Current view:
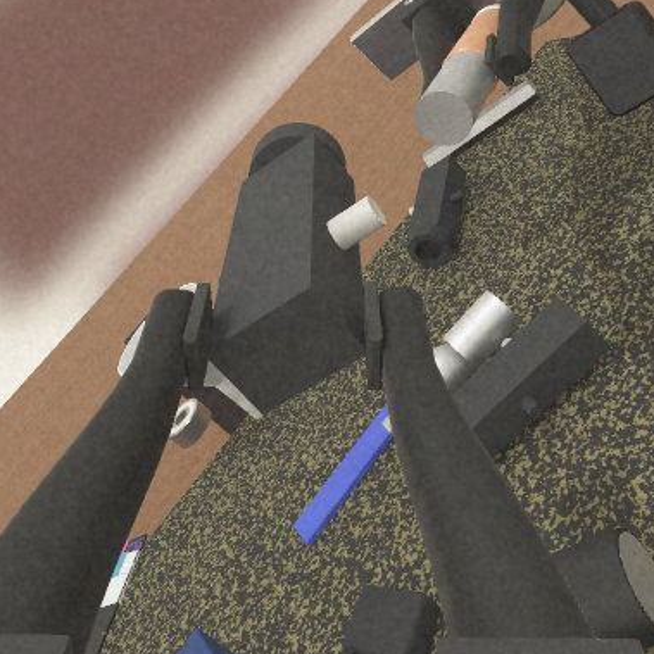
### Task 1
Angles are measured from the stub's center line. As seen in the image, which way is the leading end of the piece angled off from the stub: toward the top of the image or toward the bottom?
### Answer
bottom
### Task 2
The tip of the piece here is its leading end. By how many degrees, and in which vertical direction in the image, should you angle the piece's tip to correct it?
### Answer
4° up
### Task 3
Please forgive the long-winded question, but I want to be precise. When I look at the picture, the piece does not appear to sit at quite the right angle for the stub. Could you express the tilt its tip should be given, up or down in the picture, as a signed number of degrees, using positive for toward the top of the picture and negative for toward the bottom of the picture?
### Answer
+4°
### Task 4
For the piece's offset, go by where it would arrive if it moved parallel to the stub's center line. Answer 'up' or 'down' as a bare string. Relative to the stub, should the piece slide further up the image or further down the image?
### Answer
up
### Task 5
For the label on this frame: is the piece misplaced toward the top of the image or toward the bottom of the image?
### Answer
Bottom
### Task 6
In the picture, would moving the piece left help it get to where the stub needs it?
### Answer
No
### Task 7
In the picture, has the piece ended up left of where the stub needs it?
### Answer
Yes
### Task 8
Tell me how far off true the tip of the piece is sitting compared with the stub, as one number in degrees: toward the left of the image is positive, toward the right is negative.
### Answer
21°
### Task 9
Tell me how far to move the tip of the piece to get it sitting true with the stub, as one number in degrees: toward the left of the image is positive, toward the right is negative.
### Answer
-21°
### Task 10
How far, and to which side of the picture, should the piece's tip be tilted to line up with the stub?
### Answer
21° to the right
